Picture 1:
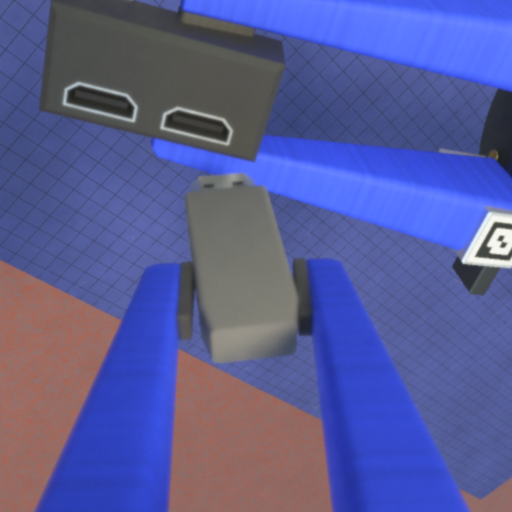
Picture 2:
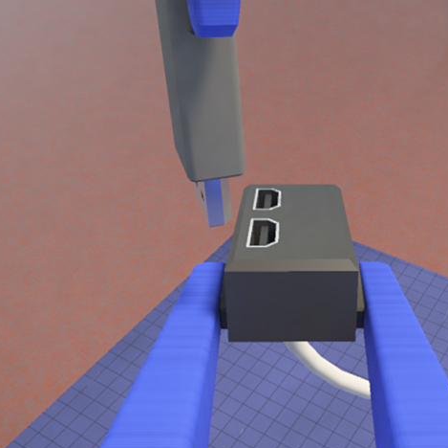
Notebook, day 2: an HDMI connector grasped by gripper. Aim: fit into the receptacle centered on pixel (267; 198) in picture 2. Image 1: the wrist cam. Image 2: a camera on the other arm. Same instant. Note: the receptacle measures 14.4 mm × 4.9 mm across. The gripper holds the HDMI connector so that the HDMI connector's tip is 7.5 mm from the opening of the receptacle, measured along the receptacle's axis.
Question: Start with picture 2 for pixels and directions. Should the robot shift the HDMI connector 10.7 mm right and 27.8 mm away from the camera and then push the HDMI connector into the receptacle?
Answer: No. Tilt the HDMI connector's rear end 2° right and 7° away from the camera, pivoting on its tip. Turn it 17° clockwise, as seen from its rear end. Then make that move, and push it straight in.
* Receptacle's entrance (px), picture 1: (101,101)
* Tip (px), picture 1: (221,182)
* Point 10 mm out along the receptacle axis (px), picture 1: (94,121)
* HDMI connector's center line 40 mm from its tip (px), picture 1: (246,304)
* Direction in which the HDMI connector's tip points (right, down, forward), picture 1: [-0.14, -0.66, 0.74]
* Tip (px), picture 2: (214,208)
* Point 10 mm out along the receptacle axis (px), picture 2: (266,154)
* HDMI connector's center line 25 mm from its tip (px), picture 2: (199,65)
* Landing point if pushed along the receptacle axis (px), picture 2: (216,247)
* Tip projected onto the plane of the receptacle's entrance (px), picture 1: (221,166)
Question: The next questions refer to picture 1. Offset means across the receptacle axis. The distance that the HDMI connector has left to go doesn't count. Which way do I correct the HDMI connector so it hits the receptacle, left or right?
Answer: left
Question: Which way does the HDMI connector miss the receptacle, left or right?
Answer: right
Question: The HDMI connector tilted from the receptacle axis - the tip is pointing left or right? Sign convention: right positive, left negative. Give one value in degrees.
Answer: -7
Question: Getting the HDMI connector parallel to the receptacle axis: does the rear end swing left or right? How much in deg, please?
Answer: Left, 7°
